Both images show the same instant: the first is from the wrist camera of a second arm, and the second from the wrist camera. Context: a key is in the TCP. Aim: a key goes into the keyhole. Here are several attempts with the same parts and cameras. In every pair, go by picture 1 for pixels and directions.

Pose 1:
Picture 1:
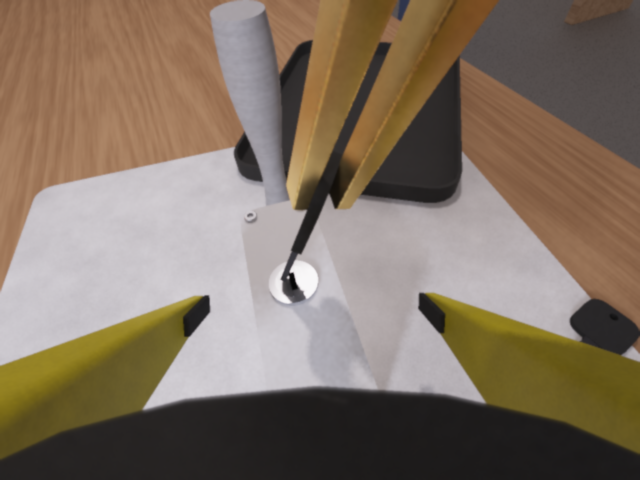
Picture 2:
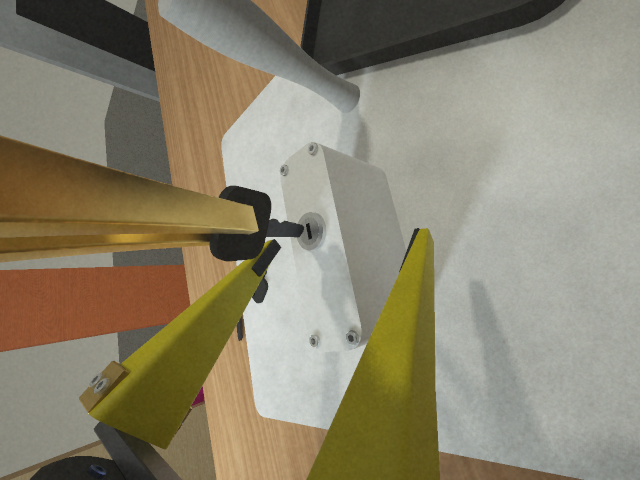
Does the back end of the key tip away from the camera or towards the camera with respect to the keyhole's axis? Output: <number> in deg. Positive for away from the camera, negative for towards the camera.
-8
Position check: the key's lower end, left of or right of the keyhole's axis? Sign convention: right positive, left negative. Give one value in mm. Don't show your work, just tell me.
-2.9
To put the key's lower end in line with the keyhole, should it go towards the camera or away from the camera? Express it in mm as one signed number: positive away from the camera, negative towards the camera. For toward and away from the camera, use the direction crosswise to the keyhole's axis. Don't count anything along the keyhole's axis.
-2.0
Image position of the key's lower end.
(284, 276)
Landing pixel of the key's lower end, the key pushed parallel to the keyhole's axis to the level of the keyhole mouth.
(285, 278)

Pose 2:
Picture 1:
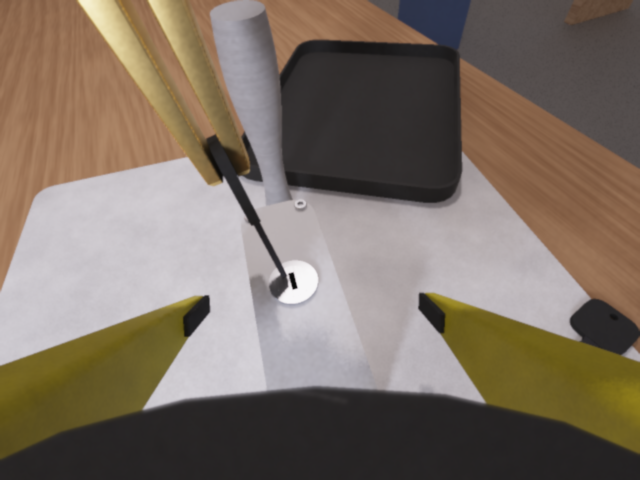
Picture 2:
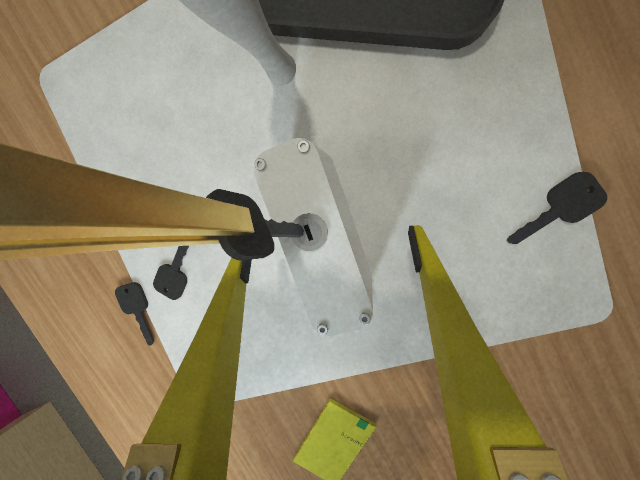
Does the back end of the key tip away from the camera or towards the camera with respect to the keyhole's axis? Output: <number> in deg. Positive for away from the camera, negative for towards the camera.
15
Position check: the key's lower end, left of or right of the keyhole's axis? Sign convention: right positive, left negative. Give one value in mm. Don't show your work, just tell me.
-2.8
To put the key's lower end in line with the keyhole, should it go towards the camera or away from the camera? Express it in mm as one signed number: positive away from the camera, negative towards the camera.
-2.9
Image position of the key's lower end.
(284, 275)
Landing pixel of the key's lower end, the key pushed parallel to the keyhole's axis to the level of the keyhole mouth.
(284, 276)

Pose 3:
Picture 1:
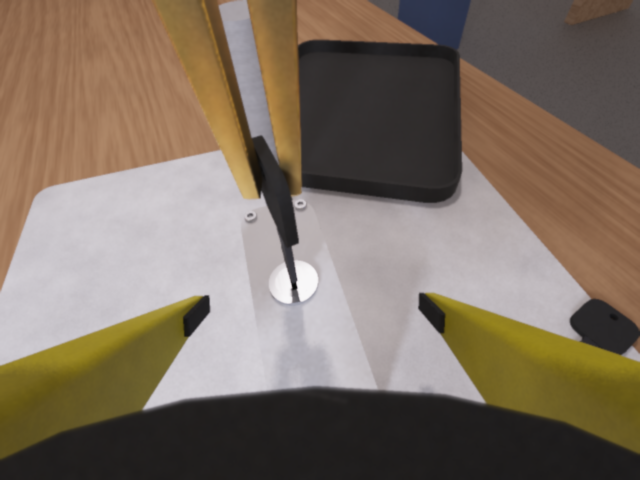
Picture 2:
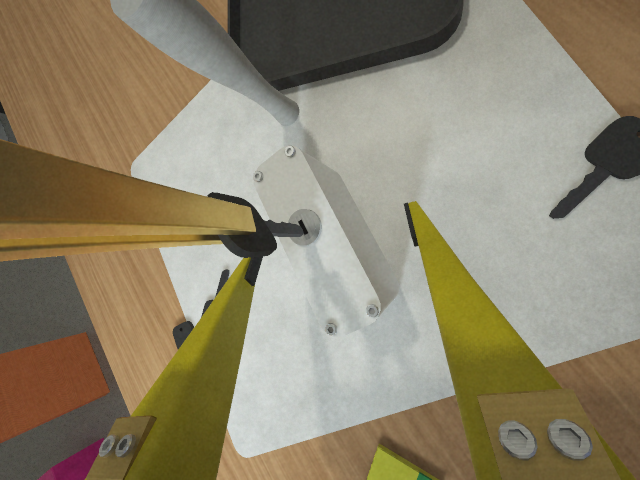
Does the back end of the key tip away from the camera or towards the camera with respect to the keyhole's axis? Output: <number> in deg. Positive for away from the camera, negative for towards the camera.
0
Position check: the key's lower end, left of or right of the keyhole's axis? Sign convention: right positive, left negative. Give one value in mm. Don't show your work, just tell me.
0.1
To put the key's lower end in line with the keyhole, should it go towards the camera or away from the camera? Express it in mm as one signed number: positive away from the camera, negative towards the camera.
1.6
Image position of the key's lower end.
(292, 277)
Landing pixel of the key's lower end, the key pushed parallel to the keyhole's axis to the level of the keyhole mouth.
(294, 284)

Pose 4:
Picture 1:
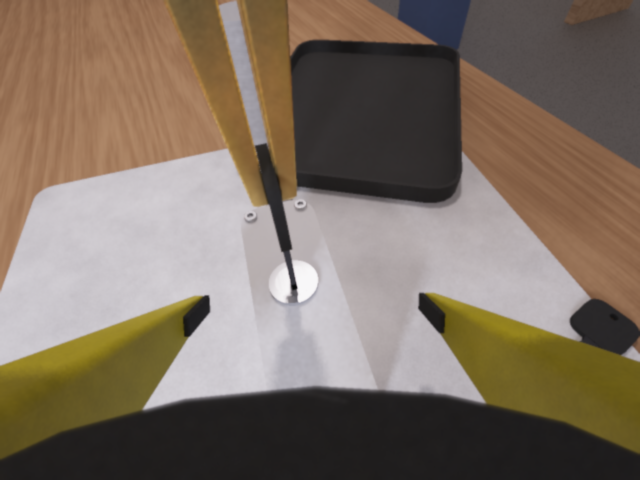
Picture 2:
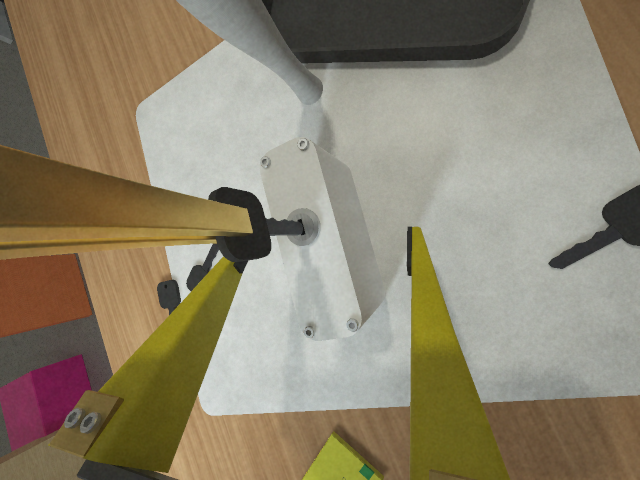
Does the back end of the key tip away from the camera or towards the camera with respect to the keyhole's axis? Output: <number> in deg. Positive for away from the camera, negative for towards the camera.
0
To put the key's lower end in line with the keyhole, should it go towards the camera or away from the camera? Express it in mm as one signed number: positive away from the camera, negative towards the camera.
-0.1
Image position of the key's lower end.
(292, 279)
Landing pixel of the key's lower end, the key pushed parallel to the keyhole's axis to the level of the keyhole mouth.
(293, 280)

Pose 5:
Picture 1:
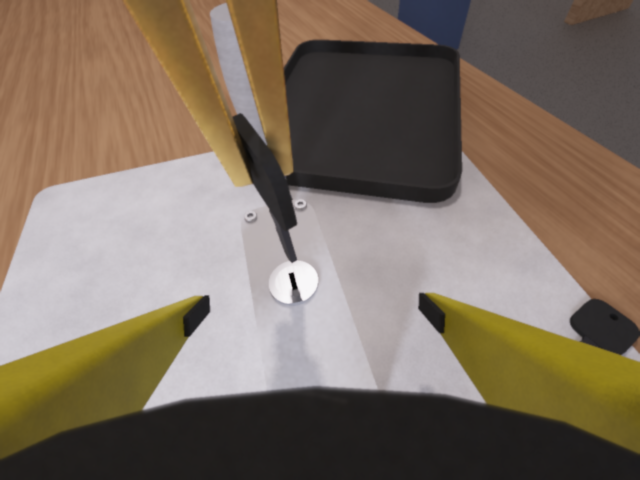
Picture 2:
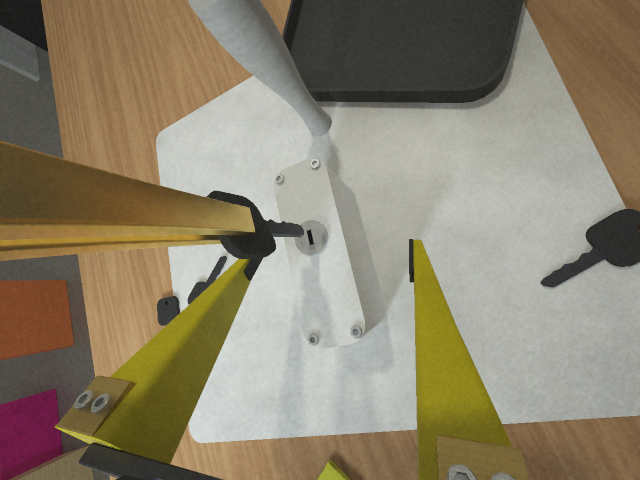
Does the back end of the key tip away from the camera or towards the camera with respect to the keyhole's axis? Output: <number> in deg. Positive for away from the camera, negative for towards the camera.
-6
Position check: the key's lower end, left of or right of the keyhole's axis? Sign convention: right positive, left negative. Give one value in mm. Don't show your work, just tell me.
1.1
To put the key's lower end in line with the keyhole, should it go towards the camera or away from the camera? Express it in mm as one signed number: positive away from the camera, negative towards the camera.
-2.3
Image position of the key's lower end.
(290, 257)
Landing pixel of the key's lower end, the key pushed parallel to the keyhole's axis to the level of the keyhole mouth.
(294, 275)
